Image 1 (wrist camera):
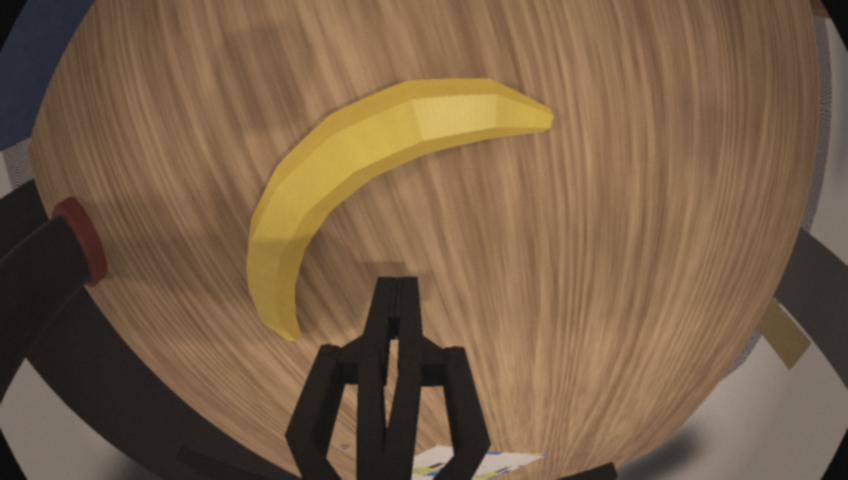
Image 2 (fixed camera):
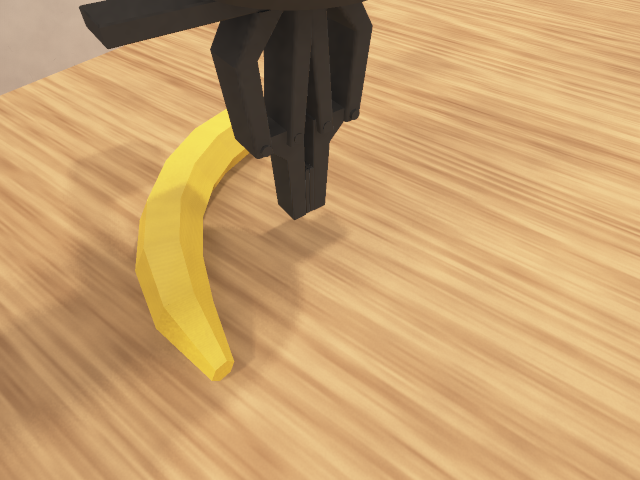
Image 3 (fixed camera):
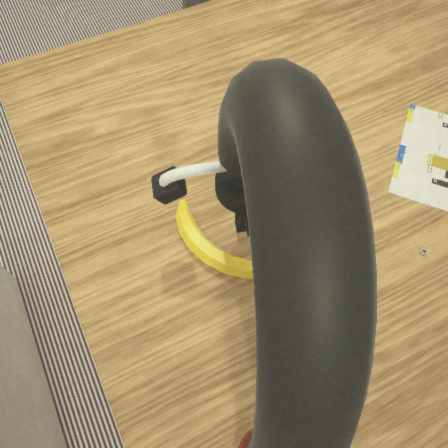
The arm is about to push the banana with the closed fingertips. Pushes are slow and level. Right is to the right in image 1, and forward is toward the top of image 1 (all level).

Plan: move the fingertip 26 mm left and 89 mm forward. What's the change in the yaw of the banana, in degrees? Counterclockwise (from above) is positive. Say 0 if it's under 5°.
21

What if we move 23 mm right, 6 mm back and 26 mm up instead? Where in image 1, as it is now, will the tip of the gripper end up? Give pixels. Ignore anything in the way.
[450, 335]
